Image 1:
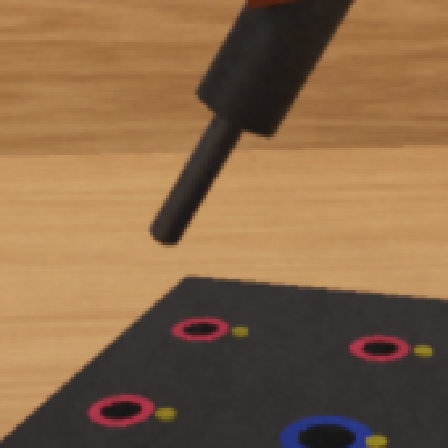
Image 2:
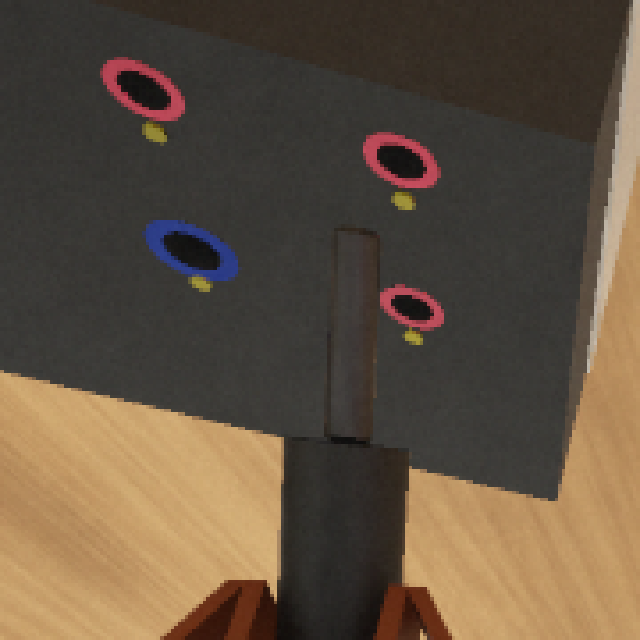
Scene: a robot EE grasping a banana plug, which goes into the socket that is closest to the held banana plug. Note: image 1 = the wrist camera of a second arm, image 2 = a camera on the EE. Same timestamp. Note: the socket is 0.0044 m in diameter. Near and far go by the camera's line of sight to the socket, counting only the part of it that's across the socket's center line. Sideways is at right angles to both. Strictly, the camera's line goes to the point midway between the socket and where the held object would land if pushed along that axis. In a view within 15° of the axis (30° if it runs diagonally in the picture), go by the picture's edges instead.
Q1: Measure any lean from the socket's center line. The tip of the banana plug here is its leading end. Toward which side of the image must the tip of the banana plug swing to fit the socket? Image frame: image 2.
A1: Right
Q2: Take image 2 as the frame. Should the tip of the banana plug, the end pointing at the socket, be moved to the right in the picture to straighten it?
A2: Yes
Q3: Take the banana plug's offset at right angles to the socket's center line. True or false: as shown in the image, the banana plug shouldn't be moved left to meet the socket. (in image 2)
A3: True
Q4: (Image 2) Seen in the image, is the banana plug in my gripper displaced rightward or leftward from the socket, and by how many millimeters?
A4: Leftward, 1.8 mm
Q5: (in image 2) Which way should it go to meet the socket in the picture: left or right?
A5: Right
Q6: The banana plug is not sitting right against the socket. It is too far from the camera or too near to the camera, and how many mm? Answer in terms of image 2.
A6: Too near to the camera, by 3.8 mm.
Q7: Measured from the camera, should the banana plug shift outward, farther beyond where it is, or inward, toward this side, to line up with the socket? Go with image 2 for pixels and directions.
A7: Outward
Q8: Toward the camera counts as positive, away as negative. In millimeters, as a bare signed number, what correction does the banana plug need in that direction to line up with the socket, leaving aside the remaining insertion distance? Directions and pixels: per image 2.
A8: -3.8
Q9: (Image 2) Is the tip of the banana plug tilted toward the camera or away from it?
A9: toward
